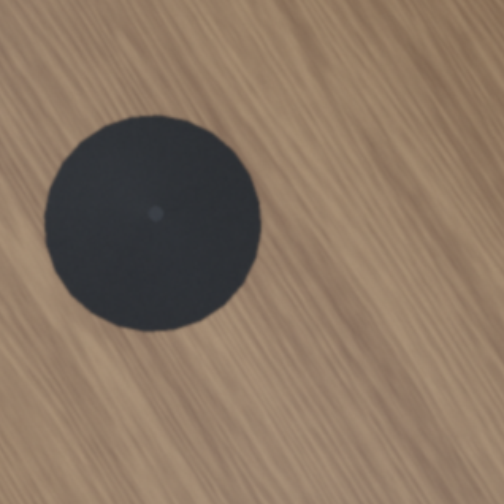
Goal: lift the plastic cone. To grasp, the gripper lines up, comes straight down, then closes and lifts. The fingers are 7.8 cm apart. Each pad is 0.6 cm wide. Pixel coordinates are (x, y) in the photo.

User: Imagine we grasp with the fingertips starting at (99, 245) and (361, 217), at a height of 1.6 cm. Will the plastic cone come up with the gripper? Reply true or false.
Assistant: false
